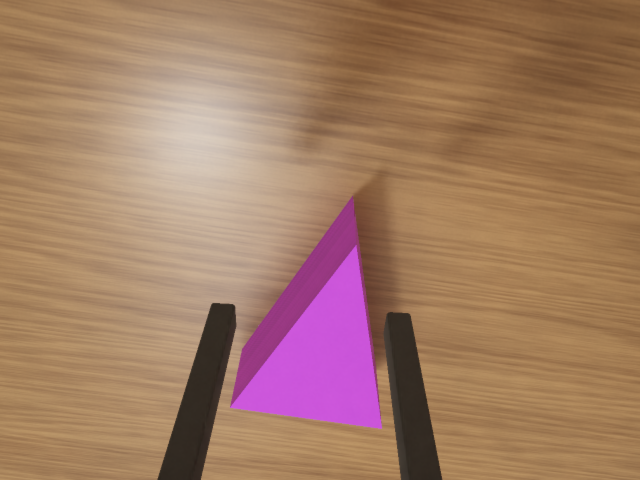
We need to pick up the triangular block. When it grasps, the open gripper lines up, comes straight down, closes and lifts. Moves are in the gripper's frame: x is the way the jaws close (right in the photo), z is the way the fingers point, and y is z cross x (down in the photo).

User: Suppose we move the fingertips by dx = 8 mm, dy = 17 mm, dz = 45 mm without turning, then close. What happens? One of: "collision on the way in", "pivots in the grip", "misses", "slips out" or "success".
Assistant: success

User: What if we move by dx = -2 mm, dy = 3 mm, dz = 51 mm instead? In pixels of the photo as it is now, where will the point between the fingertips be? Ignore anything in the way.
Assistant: (309, 232)

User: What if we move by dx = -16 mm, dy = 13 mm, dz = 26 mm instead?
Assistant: (265, 292)
